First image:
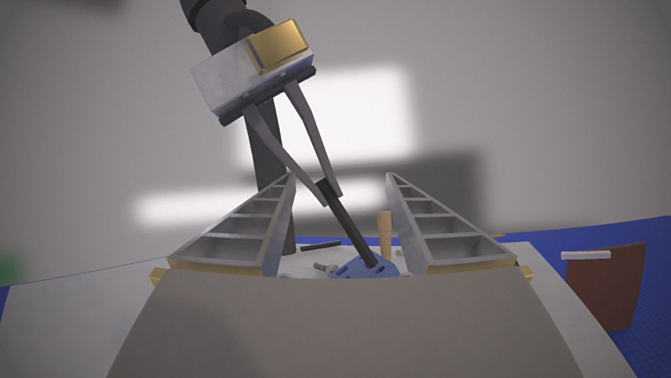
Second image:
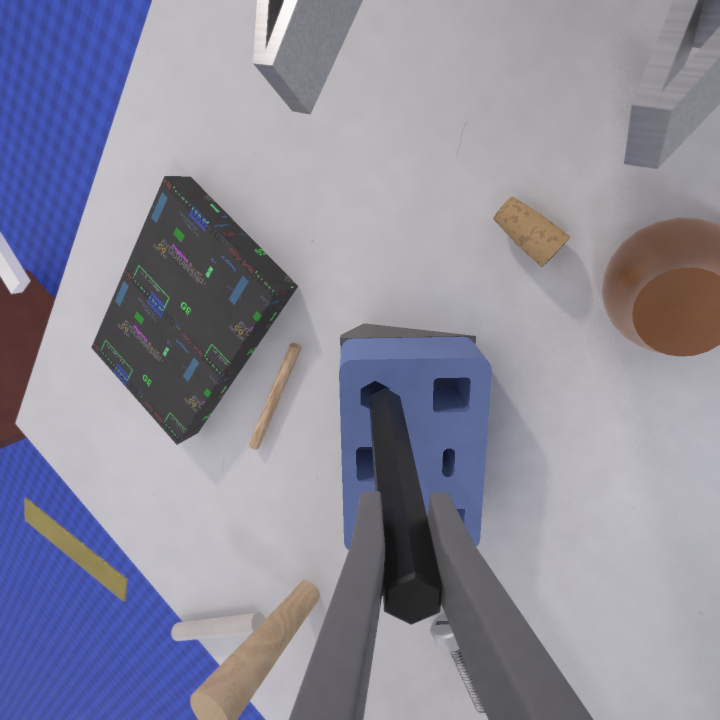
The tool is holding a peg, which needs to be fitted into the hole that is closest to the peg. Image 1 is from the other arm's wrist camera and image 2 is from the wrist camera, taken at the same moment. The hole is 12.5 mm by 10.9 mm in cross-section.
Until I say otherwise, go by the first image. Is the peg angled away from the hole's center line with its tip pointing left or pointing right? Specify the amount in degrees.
Right, 0.1°

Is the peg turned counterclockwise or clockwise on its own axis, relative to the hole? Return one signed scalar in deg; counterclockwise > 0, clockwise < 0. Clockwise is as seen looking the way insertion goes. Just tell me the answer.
-2.4

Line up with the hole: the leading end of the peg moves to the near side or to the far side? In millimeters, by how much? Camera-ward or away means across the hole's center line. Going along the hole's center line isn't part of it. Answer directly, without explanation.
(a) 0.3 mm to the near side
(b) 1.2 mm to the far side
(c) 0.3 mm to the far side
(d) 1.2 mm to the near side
b

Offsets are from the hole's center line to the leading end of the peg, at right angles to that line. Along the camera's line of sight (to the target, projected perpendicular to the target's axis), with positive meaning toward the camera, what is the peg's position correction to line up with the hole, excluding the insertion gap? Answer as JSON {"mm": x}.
{"mm": -1.2}

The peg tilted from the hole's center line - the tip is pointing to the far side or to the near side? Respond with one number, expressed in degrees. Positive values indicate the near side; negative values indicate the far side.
0.0

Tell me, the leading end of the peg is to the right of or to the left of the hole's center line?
Left
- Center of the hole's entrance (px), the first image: (379,269)
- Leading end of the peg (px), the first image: (373,265)
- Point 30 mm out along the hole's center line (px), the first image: (363,244)
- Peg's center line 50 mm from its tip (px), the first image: (345,220)
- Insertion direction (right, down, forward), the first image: [0.52, 0.85, 0.09]
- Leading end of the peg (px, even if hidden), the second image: (384,403)
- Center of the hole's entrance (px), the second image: (375,396)
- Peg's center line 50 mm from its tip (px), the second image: (395,479)
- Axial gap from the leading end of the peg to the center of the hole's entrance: 8.1 mm
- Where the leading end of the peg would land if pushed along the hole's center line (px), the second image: (383,394)
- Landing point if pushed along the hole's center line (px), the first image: (377,272)
